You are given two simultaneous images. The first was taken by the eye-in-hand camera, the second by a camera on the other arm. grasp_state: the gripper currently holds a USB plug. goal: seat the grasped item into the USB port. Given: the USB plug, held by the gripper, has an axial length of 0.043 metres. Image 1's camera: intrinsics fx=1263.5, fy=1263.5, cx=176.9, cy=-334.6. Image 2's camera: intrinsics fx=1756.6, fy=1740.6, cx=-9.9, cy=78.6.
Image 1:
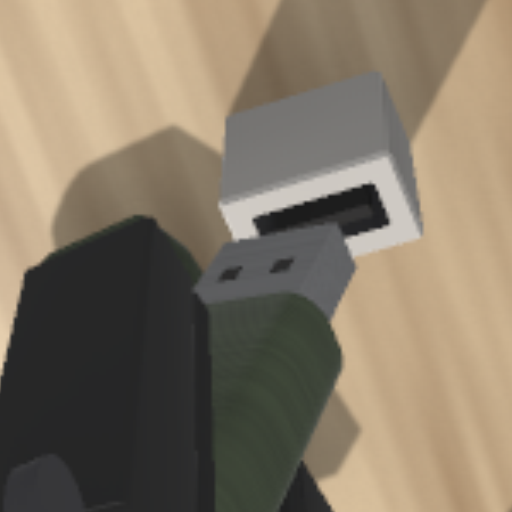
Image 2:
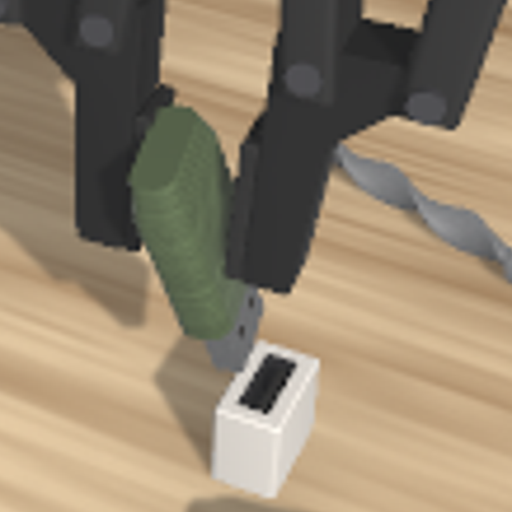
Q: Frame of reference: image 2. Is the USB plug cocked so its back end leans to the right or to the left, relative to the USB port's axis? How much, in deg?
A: 15° left
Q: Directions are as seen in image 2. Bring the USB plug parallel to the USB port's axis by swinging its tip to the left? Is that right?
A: Yes
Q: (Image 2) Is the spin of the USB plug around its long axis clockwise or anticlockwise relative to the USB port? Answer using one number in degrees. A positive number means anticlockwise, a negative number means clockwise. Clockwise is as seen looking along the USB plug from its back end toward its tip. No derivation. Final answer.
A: 5
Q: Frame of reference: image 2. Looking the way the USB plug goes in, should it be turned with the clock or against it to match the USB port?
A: With it
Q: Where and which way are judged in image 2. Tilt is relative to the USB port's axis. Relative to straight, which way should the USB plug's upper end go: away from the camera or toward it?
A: Its upper end should go away from the camera.
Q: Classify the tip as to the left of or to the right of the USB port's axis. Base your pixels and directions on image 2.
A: Left
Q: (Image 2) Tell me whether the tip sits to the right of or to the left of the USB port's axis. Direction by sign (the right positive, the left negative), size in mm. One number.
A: -4.4
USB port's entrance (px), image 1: (321, 221)
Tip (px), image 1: (289, 254)
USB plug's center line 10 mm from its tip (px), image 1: (247, 326)
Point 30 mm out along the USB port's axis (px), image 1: (332, 496)
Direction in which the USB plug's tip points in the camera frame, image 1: [0.42, -0.18, 0.89]
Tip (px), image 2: (240, 338)
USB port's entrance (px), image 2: (267, 383)
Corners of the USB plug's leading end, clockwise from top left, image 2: (236, 303), (265, 306), (244, 373), (214, 370)
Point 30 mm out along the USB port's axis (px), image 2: (279, 223)
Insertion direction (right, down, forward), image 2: [0.03, 0.84, 0.54]
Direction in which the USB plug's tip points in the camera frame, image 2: [0.32, 0.68, 0.66]
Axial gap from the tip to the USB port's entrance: 8.6 mm
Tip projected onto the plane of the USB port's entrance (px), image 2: (237, 381)
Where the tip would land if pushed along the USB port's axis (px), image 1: (289, 191)
